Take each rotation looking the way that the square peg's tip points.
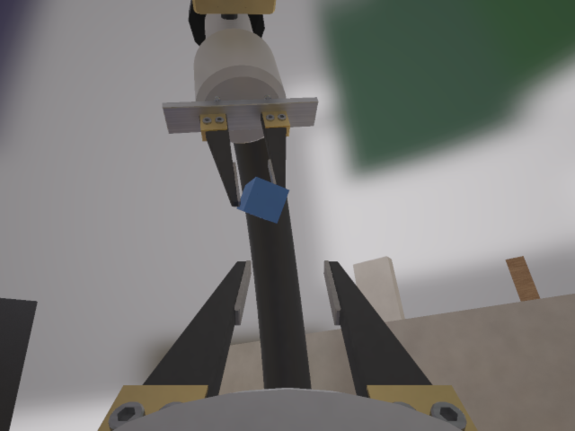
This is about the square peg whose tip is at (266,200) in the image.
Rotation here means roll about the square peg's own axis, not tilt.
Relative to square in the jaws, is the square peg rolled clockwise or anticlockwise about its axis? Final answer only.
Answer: anticlockwise
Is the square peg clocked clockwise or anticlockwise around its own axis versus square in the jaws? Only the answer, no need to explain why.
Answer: anticlockwise
